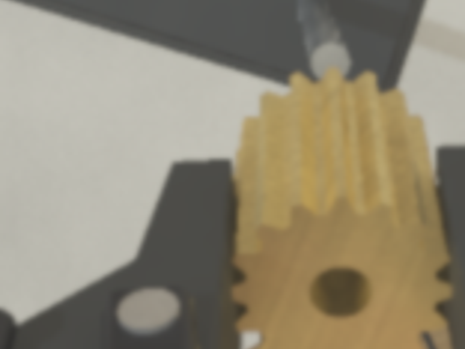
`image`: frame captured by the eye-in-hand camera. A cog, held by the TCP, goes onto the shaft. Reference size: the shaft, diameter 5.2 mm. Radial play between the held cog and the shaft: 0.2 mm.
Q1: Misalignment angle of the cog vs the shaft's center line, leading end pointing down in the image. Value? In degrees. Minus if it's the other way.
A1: -17
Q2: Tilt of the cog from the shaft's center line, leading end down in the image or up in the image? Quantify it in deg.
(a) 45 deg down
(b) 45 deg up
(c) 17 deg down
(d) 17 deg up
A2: d
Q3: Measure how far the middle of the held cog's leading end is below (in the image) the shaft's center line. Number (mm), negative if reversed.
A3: 1.7
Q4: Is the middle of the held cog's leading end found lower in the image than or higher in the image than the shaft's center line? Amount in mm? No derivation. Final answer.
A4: Lower, 1.7 mm
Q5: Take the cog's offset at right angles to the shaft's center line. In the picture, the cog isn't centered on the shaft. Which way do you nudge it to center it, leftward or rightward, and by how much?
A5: Rightward, 2.2 mm
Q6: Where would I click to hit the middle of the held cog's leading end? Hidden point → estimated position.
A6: (332, 151)
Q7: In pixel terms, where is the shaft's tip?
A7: (330, 62)
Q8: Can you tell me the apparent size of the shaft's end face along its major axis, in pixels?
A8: 38 px
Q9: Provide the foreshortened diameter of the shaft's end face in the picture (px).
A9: 37 px
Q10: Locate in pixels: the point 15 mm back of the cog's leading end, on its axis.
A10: (337, 239)
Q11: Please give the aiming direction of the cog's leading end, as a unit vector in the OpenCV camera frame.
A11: [0.00, -0.41, 0.91]
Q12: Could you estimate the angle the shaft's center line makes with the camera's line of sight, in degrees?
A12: 12 deg
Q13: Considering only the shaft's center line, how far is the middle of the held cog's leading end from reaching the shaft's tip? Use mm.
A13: Unclear when looking along the axis: probably 31 to 49 mm. A side view would help.
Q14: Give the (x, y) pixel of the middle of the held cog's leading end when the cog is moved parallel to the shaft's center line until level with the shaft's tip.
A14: (313, 75)
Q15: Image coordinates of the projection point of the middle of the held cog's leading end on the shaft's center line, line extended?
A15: (353, 135)
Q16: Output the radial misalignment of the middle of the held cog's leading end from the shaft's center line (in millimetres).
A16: 2.8 mm
